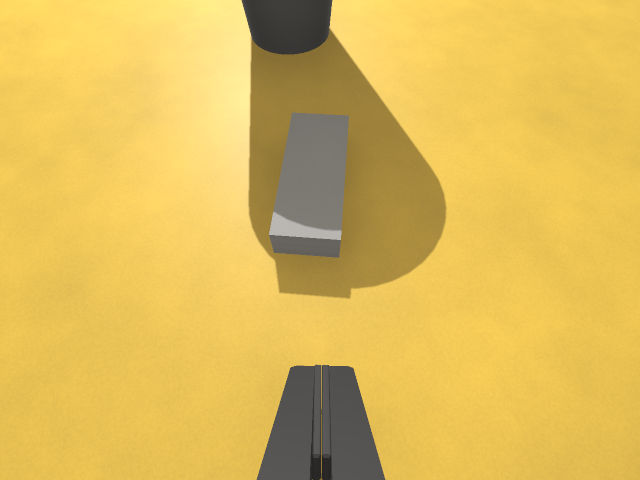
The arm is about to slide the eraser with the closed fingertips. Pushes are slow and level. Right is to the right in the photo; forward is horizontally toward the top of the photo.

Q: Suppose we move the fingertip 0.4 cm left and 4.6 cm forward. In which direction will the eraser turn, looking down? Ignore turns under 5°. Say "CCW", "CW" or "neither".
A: neither

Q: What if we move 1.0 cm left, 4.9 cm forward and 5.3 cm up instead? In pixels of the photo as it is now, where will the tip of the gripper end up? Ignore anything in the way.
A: (274, 92)
